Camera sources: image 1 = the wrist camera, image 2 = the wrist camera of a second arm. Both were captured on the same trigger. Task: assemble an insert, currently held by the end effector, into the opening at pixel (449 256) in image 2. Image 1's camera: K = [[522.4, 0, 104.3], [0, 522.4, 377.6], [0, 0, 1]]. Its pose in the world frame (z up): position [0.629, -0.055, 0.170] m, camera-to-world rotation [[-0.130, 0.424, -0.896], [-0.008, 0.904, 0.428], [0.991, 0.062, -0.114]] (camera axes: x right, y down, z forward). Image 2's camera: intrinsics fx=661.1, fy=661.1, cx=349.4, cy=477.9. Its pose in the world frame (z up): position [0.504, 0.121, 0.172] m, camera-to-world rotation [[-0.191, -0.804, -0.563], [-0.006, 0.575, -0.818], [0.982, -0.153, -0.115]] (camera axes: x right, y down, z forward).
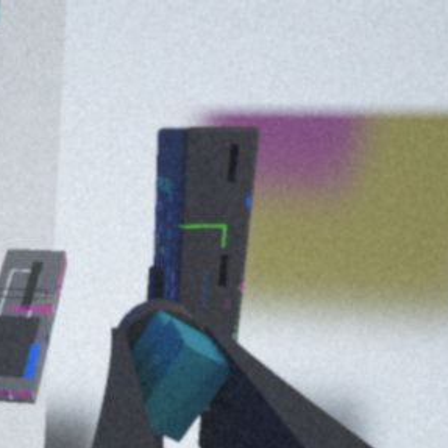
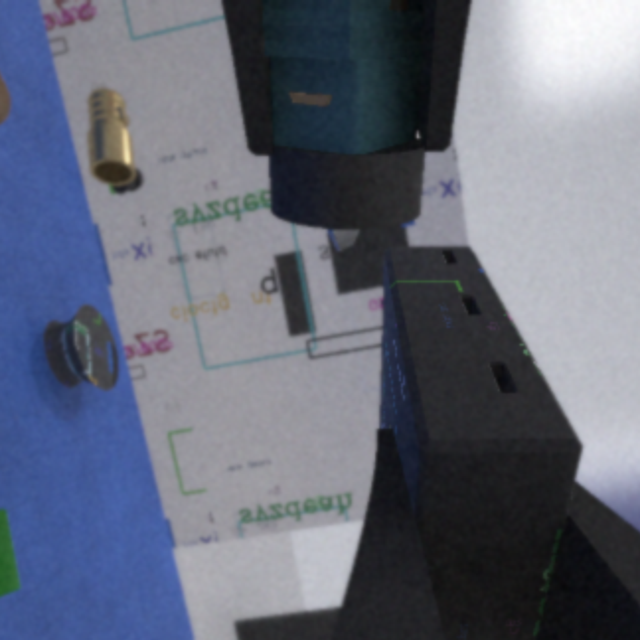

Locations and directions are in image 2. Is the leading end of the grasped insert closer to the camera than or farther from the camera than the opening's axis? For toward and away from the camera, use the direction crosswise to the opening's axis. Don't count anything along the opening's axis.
closer
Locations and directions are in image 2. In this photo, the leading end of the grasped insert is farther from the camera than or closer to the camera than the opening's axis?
closer
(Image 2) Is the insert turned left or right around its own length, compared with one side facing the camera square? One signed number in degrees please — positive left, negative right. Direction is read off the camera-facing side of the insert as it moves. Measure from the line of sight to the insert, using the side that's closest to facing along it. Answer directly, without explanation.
30.3
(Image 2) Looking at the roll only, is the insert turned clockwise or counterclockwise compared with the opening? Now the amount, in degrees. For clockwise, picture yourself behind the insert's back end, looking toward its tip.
clockwise, 30.9 deg
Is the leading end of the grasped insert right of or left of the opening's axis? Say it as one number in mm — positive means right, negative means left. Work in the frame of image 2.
-21.3
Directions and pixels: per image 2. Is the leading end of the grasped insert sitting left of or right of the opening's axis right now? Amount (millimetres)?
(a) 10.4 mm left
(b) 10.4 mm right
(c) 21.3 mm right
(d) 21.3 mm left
d
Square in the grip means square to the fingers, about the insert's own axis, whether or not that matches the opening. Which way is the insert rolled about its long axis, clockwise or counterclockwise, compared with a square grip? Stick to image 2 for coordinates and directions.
clockwise
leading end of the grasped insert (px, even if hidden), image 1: (152, 331)
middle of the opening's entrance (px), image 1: (232, 164)
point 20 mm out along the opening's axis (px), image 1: (253, 168)
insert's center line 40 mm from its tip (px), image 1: (178, 387)
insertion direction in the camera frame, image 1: [-0.06, -0.43, 0.90]
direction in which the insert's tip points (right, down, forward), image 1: [-0.08, -0.43, 0.90]
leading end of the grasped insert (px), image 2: (345, 247)
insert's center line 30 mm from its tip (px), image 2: (348, 42)
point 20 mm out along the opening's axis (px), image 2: (456, 169)
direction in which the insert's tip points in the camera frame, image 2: [-0.02, 0.82, 0.57]
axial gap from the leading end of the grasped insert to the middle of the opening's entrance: 16.0 mm
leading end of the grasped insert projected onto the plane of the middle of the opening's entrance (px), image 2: (345, 333)
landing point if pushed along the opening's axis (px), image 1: (145, 315)
